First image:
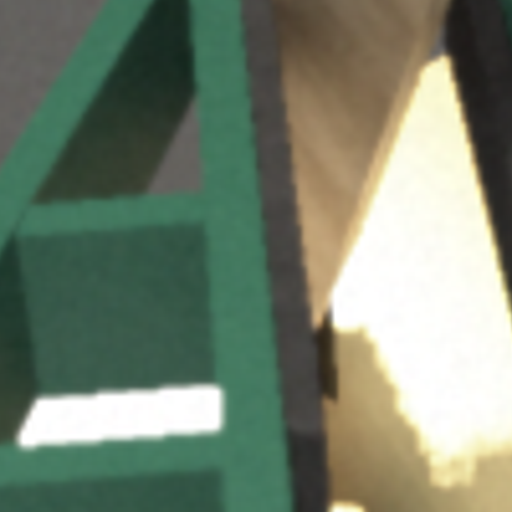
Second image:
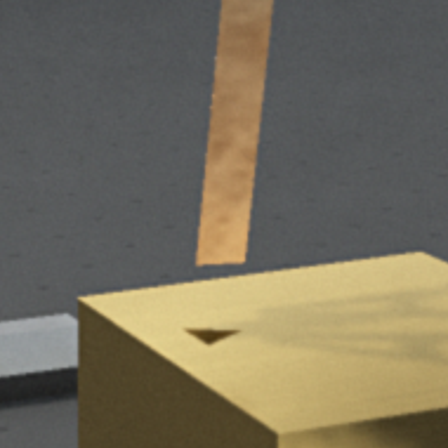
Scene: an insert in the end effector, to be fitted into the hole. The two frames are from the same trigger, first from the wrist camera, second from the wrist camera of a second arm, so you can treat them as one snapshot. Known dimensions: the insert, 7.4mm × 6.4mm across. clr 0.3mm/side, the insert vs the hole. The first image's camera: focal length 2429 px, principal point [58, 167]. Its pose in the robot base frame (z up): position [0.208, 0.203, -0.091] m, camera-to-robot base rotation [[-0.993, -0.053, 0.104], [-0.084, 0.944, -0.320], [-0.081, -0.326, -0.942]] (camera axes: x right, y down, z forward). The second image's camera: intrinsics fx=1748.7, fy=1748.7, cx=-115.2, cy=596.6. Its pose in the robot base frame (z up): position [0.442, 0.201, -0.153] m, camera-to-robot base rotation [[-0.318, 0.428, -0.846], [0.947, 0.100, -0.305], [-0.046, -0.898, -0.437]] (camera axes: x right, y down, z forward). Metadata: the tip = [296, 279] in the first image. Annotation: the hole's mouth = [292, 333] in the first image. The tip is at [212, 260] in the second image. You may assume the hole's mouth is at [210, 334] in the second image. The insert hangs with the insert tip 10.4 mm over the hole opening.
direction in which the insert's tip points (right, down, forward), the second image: [-0.03, 0.91, 0.40]
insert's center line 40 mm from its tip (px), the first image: [366, 41]
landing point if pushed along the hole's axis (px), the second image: [209, 334]
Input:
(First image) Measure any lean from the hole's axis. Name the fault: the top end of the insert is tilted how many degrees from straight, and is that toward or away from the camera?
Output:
3 degrees toward the camera
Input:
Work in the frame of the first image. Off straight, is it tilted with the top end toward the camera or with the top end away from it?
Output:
Top toward
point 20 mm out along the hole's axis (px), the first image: [296, 228]
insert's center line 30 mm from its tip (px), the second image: [236, 27]
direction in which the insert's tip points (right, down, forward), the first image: [0.03, 0.27, 0.96]
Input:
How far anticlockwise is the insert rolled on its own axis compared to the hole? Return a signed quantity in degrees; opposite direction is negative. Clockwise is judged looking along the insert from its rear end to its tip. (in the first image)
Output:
-27
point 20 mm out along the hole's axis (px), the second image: [216, 189]
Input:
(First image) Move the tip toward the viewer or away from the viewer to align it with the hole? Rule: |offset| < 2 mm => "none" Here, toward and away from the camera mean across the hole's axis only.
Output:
none
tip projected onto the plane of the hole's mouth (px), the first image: [294, 330]
